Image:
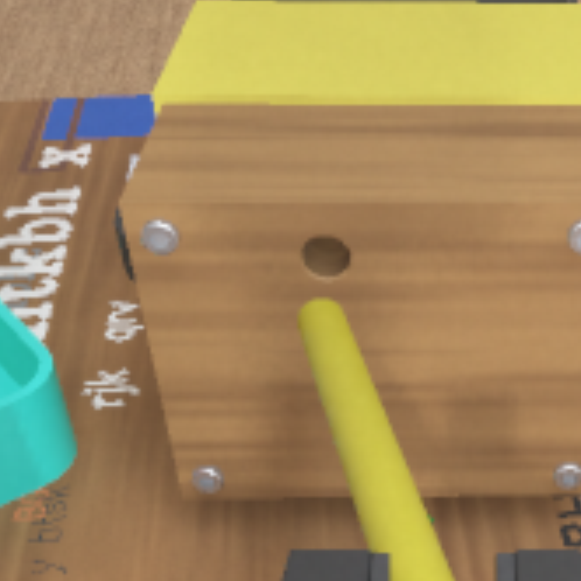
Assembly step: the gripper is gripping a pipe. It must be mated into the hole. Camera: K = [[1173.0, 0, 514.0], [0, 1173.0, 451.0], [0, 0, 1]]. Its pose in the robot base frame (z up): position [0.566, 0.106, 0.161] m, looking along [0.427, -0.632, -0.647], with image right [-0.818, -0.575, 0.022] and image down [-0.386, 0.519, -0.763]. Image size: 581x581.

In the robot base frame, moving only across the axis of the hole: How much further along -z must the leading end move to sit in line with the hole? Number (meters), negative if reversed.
-0.003

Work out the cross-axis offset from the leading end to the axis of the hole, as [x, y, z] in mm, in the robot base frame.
[0.1, 0.1, 2.6]

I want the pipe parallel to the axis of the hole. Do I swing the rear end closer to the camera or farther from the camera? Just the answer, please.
farther

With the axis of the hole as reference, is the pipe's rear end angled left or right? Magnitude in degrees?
11 degrees right

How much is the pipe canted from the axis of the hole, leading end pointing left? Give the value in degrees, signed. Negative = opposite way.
11

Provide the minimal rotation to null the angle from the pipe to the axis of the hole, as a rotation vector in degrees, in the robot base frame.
[-8, -6, -14]

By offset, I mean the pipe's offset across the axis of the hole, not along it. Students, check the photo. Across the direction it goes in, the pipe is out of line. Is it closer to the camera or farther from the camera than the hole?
Farther

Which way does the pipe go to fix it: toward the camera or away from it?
Toward the camera, 3 mm.
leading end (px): (321, 320)
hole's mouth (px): (326, 258)
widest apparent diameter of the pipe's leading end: 48 px
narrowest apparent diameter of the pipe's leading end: 44 px
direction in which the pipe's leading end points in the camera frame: [-0.28, -0.48, 0.83]
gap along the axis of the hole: 0.014 m
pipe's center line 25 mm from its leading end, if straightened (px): (305, 425)
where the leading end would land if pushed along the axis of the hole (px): (328, 272)
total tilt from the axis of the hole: 17 degrees
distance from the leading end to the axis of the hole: 0.003 m
